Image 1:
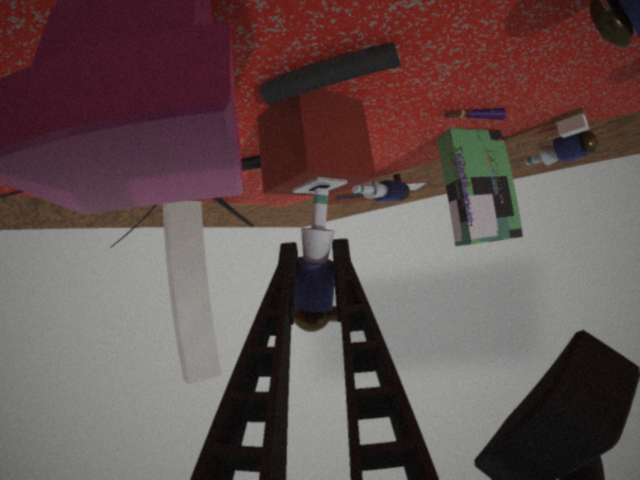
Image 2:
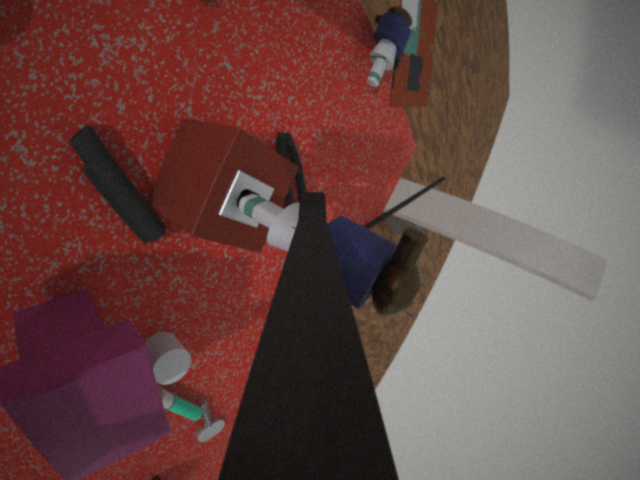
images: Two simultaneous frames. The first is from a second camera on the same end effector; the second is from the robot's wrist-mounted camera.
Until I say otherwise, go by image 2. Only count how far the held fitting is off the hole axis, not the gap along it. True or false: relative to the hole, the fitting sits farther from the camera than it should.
False

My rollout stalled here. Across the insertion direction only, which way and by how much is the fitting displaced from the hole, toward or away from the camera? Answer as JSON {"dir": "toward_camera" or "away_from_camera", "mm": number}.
{"dir": "toward_camera", "mm": 1.9}

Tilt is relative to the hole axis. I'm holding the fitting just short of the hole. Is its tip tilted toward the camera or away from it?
Toward the camera.

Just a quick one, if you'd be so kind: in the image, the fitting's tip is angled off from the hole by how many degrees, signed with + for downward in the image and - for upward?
-3.7°

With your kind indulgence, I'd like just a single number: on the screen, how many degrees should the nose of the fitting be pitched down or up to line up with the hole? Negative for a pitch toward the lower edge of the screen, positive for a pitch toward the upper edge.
-3.7°

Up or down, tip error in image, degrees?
Up 3.7°

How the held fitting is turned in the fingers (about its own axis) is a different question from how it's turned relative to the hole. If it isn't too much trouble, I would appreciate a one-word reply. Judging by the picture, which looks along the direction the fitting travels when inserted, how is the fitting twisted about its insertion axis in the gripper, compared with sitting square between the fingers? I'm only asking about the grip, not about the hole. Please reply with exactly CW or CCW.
CW

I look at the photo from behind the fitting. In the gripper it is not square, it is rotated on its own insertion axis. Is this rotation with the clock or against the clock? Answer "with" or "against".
with

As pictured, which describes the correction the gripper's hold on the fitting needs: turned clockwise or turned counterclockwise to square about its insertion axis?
It needs to be turned counterclockwise.

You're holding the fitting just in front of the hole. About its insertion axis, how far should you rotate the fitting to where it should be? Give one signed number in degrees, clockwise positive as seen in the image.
+28.3°
